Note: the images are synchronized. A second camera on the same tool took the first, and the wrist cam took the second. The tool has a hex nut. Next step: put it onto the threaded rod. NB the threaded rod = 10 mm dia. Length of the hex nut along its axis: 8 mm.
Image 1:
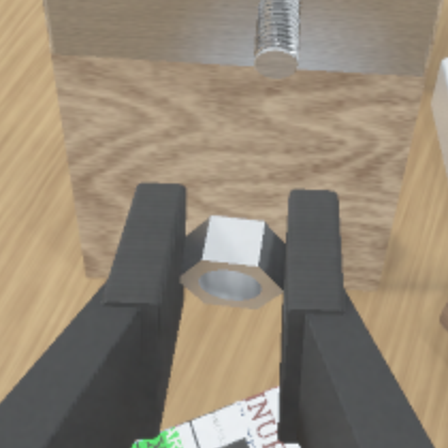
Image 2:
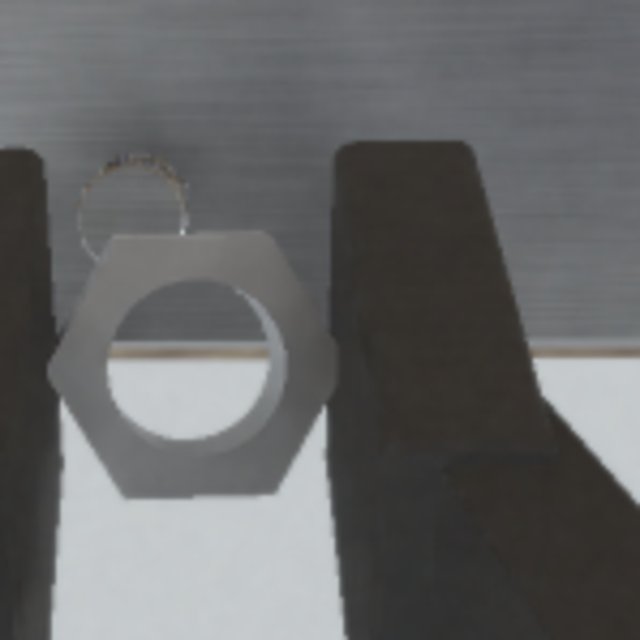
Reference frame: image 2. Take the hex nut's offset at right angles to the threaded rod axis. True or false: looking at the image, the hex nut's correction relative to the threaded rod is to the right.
False
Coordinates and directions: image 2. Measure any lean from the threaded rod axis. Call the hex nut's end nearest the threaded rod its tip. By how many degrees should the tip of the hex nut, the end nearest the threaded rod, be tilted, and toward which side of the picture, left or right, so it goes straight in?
5° to the right
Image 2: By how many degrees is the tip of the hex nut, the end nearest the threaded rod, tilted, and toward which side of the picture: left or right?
5° to the left
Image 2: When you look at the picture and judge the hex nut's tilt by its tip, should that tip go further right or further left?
The tip should go further right.
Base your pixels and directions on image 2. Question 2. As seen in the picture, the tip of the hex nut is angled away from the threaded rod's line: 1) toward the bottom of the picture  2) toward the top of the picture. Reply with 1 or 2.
1
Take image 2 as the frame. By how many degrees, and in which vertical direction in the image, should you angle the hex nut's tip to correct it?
3° up
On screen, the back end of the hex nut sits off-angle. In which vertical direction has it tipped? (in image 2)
Up
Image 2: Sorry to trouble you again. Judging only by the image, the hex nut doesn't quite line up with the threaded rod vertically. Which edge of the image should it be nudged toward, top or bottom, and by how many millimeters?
Top, 5.6 mm
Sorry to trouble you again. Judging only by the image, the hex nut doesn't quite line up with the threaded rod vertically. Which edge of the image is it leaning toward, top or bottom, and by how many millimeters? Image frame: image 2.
Bottom, 5.6 mm
